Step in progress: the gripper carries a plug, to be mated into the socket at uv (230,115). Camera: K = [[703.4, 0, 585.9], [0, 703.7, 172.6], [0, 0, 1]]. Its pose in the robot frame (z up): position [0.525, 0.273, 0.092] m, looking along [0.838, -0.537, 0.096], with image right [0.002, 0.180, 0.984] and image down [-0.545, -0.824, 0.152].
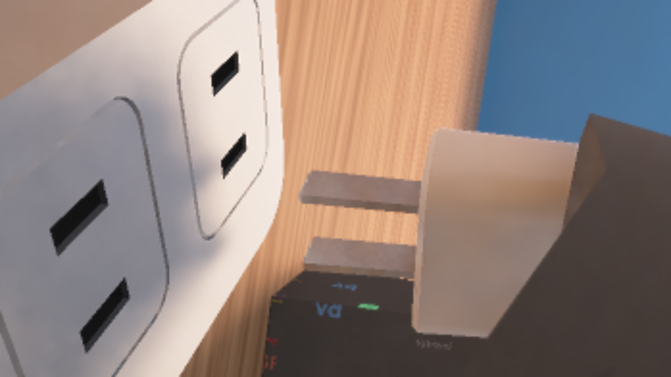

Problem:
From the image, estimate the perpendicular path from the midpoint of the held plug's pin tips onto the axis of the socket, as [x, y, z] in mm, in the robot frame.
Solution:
[-0.5, 16.7, 0.0]

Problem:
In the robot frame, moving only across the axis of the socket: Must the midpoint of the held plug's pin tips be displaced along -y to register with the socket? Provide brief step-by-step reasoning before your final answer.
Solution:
Move toward the bottom of the picture ≈ -13.2 mm, along [-0.59, -0.81, 0.00]
Move to the far side ≈ -10.3 mm, along [0.81, -0.59, 0.00]
y: -13.2 × -0.81 + -10.3 × -0.59 = 16.8 mm
Answer: No

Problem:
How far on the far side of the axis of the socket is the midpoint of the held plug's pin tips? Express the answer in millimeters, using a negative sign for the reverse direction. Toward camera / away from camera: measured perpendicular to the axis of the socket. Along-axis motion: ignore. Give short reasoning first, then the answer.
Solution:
Tip at [305, 220], socket at [230, 115]
Gap along the axis ≈ 9.2 mm
Pushed straight in, it lands at [242, 211]
Its miss has a component of 28.5 px to the far side
Scale that way ≈ 2.78 px/mm
Offset = 28.5 / 2.78 = 10.3 mm
Answer: 10.3

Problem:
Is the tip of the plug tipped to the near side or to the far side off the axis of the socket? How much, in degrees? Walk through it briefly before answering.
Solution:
If it were straight, the plug would be seen about 75° from end-on
It's seen about 78° from end-on
Its tail end leans 78 - 75 = 3° to the far side, so its tip points to the near side
Answer: 3 deg to the near side

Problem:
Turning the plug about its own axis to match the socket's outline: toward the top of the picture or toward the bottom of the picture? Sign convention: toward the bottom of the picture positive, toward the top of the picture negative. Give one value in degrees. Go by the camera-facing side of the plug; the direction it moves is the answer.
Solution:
0

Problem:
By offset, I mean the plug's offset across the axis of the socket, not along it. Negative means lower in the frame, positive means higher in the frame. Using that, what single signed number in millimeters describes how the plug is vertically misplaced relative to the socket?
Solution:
-13.2 mm

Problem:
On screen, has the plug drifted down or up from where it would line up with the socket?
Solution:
Down

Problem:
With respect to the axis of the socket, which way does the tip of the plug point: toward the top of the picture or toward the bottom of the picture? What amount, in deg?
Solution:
3 deg down

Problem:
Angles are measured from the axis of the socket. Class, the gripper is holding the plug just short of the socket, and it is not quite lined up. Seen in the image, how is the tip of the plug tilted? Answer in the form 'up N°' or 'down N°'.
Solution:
down 3°

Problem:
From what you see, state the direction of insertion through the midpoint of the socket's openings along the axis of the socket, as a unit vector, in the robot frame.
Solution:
[0.00, 0.00, -1.00]

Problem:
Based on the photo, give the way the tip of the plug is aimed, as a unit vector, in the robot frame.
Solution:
[-0.08, 0.00, -1.00]

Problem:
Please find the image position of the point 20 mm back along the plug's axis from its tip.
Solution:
[441, 232]

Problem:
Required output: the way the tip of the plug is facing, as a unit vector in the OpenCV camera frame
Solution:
[-0.98, -0.11, -0.16]

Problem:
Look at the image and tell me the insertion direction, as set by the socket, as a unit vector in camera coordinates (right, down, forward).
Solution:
[-0.98, -0.15, -0.10]

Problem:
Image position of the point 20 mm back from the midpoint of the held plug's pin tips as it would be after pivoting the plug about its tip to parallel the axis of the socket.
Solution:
[439, 239]

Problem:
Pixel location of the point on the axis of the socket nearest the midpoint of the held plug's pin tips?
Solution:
[300, 126]
